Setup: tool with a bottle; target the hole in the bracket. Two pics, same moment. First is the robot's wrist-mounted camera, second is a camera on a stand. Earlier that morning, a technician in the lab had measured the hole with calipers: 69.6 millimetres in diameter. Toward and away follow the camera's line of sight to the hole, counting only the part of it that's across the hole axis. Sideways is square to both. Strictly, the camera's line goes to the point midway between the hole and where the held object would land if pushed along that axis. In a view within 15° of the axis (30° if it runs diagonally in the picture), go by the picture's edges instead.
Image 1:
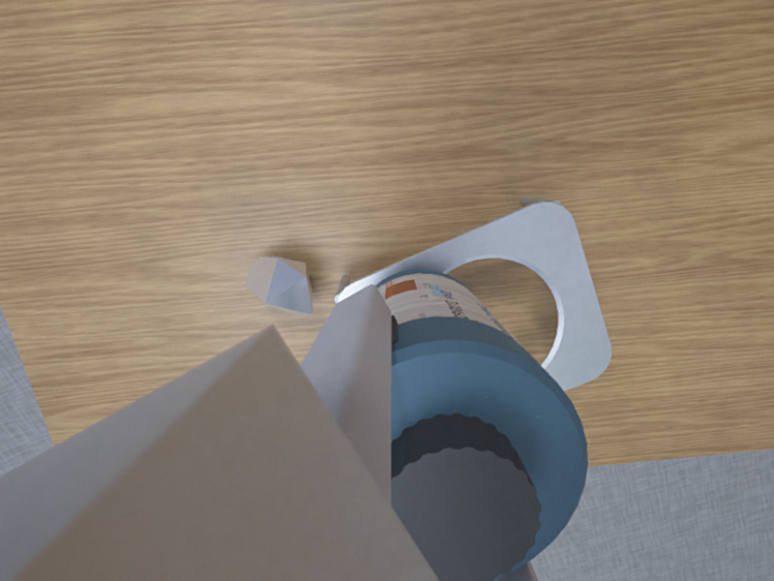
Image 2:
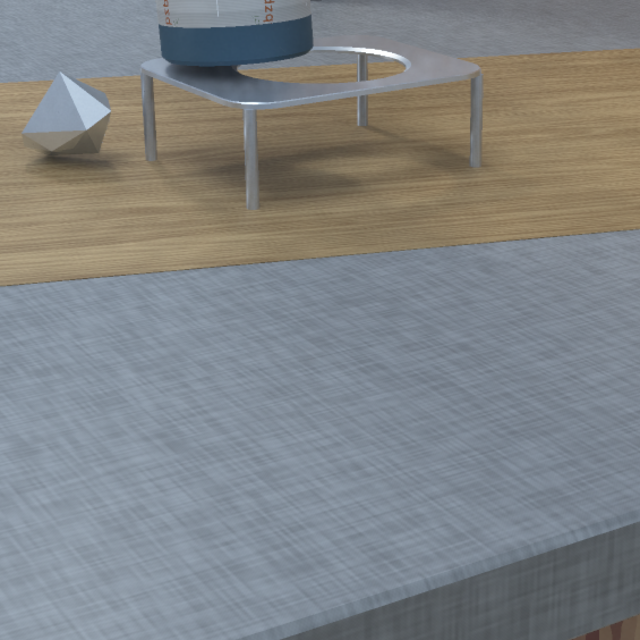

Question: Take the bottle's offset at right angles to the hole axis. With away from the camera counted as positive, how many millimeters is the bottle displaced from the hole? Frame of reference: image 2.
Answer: -3.6 mm
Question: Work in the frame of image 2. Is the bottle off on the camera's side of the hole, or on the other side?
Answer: the camera's side
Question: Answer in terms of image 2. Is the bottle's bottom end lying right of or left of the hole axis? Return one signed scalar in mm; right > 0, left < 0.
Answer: -33.8
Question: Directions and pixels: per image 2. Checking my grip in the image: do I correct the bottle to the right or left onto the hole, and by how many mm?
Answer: Right, 33.8 mm
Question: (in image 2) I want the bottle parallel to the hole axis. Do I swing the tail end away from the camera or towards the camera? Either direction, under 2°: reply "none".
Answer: Towards
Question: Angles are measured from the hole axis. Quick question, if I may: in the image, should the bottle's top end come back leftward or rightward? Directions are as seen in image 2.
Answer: It should come back 2.9° rightward.
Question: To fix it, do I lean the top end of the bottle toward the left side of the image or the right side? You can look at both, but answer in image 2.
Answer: Right side
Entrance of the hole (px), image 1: (488, 329)
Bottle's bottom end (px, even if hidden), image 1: (418, 333)
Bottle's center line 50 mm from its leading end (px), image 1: (428, 379)
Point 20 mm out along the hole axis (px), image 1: (500, 347)
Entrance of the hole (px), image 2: (321, 64)
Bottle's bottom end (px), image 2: (238, 55)
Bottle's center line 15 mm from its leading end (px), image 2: (235, 18)
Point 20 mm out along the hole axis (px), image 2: (320, 15)
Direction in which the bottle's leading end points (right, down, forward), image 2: [0.05, 0.95, 0.30]
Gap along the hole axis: 4.6 mm
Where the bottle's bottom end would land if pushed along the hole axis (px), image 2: (238, 66)
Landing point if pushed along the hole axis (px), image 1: (417, 329)
